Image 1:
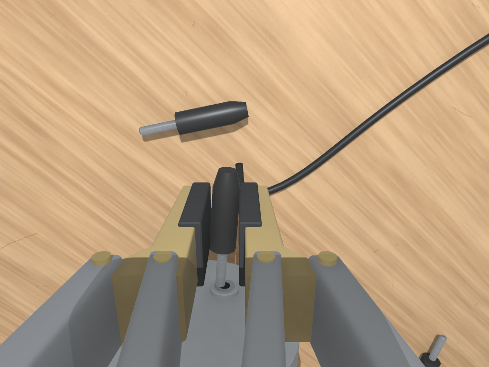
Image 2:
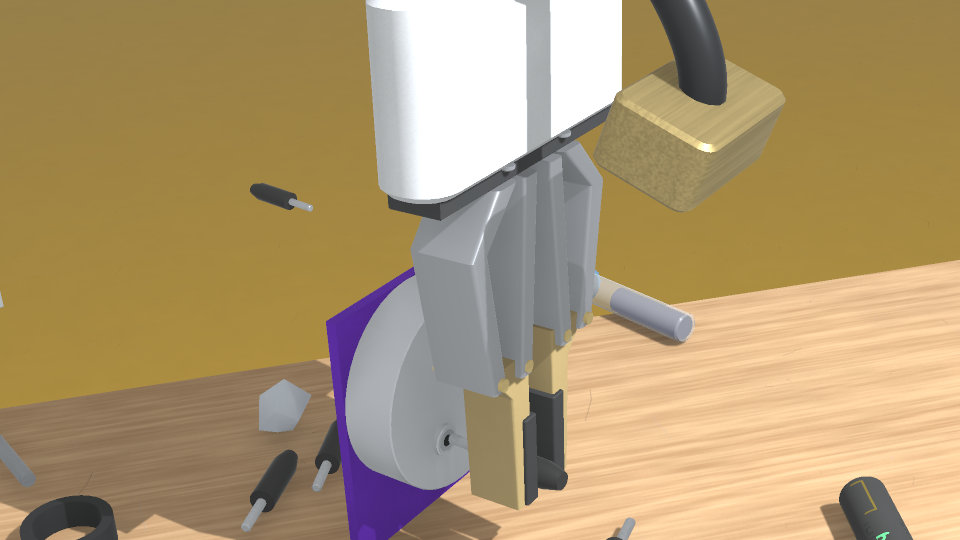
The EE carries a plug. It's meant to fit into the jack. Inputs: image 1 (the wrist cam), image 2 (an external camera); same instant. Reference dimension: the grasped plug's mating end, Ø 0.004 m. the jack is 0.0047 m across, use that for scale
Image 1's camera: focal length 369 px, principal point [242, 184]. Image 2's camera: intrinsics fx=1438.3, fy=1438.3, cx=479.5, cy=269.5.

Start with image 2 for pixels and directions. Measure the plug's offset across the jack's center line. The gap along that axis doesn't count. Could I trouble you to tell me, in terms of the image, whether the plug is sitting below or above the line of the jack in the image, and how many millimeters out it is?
Above, 1.3 mm
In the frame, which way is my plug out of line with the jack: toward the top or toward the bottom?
top
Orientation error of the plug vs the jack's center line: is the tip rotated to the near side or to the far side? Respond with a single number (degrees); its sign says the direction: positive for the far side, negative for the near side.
2
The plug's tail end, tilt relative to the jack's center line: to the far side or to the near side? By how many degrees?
2 degrees to the near side
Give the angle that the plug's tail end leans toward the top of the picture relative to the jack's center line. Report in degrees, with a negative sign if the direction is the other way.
-1
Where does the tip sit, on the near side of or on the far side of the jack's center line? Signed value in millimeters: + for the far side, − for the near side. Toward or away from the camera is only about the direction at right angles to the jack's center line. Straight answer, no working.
1.3
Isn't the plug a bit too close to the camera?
No
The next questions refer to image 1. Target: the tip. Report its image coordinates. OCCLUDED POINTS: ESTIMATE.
[220, 285]
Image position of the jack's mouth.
[224, 285]
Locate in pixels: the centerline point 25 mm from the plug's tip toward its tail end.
[223, 231]
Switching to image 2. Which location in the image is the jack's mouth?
[447, 440]
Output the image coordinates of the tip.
[450, 437]
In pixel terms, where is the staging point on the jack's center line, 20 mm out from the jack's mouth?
[491, 456]
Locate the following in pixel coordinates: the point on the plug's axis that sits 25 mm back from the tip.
[504, 458]
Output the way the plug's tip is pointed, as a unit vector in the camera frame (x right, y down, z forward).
[-0.79, -0.24, 0.57]
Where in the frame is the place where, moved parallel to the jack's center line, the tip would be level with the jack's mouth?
[450, 437]
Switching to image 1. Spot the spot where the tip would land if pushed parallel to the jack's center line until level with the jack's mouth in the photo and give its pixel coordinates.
[220, 285]
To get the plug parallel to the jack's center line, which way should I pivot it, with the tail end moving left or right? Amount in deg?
2 degrees left
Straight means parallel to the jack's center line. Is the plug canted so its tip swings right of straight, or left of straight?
Left
